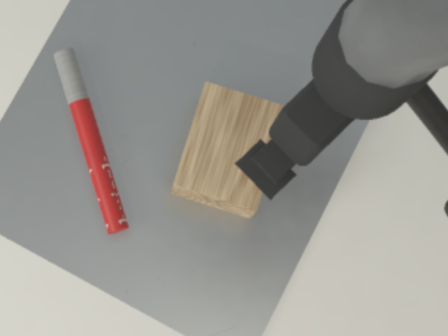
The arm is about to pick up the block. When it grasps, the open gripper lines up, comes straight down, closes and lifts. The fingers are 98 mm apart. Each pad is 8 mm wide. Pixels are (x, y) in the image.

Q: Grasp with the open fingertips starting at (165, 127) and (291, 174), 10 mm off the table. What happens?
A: It's held firmly, and lifts cleanly.
